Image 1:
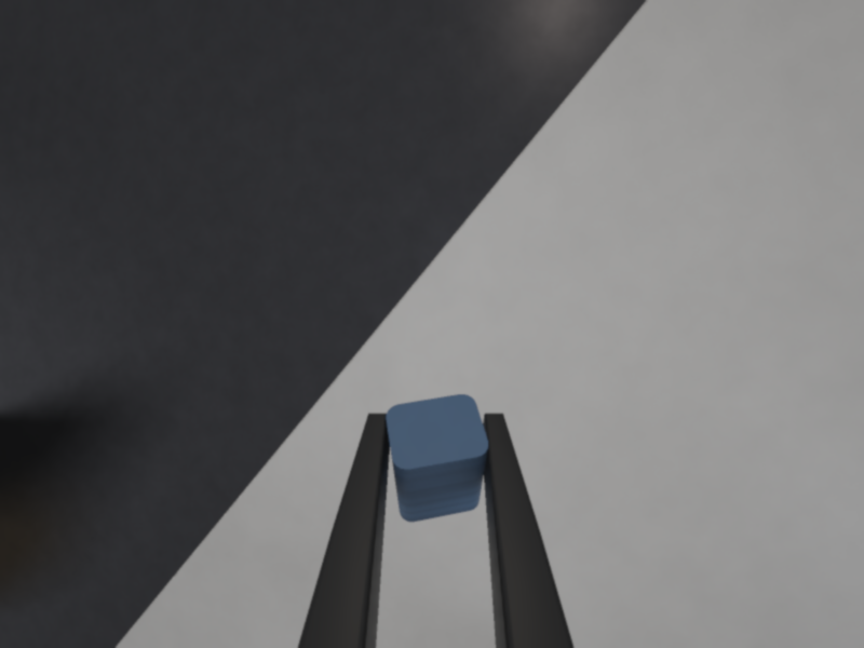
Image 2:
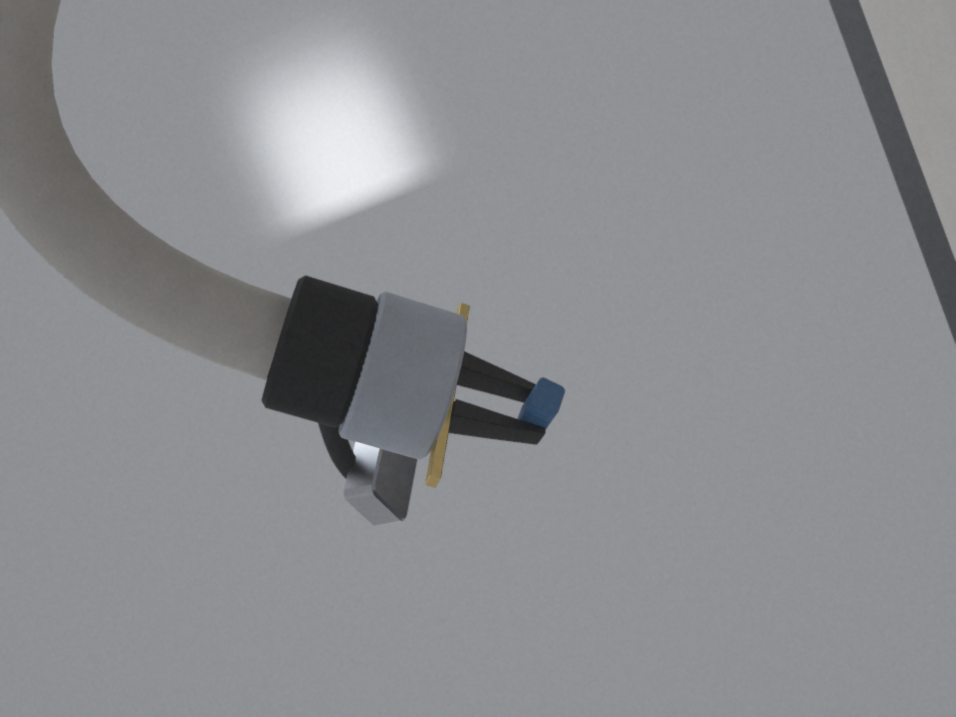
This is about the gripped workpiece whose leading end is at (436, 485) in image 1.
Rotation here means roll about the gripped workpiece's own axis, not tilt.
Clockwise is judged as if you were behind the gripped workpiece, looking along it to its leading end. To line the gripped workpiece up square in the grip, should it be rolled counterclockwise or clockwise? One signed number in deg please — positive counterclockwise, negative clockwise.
-11.2

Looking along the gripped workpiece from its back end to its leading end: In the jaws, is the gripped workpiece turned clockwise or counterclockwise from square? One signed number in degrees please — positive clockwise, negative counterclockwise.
-11.2

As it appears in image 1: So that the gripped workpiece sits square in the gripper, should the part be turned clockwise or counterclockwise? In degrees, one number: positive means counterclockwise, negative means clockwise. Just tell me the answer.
-11.2
